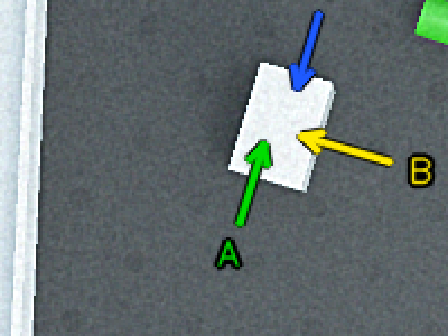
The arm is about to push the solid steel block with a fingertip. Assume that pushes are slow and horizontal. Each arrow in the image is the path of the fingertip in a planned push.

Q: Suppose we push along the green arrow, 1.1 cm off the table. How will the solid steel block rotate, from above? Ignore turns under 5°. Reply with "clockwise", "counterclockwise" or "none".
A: clockwise

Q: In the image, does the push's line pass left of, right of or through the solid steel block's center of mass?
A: Left of it

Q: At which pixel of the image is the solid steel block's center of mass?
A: [284, 129]

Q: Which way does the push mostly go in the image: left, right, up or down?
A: up

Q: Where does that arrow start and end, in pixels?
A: From [239, 223] to [263, 144]
